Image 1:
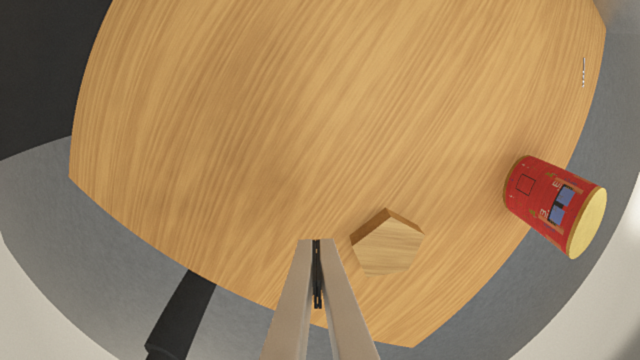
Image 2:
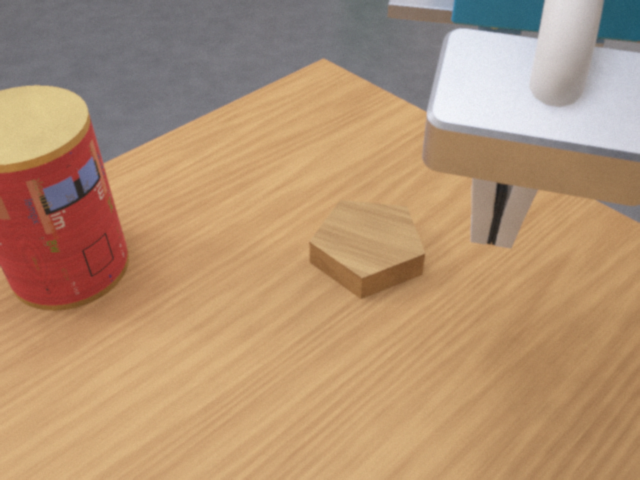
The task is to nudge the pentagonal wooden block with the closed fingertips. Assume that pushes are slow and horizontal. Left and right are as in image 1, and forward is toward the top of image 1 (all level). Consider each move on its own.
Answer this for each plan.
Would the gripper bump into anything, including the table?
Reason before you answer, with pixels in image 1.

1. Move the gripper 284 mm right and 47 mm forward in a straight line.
Path of the gripper's tip: (316, 253) to (593, 175)
Height above the table: 84 mm to 84 mm
After 210 mm, a finger hits the can at (584, 211).
Answer: Yes

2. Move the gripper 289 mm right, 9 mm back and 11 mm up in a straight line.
Path of the gripper's tip: (316, 253) to (586, 228)
Height above the table: 84 mm to 94 mm
After 204 mm, a finger hits the can at (573, 234).
Answer: Yes

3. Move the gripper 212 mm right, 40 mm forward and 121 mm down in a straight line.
Path of the gripper's tip: (316, 253) to (488, 149)
Height above the table: 84 mm to -37 mm
After 172 mm, a finger hits the table at (466, 157).
Answer: Yes
